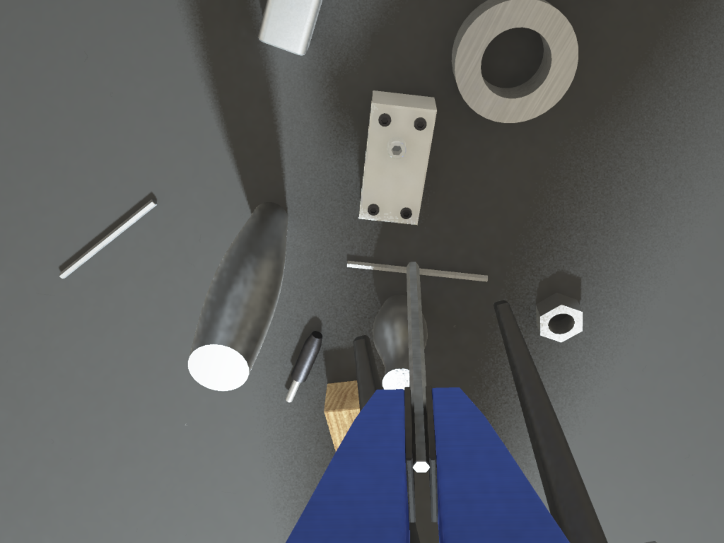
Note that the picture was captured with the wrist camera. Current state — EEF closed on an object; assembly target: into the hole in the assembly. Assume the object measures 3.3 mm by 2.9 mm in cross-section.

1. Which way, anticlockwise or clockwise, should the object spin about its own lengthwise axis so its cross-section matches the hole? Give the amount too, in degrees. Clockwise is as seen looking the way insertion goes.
Can't tell exactly from this view: probably between 33° clockwise and 4° clockwise. I'd look again from closer, or from another side.
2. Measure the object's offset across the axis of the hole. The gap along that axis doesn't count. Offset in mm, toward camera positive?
1.6 mm
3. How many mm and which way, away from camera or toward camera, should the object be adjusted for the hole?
1.6 mm away from the camera.
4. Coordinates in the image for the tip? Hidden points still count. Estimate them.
(412, 266)
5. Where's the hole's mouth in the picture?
(396, 150)
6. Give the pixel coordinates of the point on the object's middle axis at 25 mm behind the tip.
(415, 323)
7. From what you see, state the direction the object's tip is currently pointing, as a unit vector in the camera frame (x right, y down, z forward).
[0.05, -0.51, 0.86]
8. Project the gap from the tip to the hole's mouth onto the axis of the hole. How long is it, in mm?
85.5 mm
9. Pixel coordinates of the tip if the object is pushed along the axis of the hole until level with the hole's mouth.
(405, 145)
